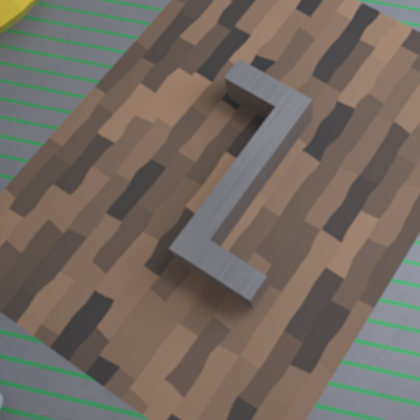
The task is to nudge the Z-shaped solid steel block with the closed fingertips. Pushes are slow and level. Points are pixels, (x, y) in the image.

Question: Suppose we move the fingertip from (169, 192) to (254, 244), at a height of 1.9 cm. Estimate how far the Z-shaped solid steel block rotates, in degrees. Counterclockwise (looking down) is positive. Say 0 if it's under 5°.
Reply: 29
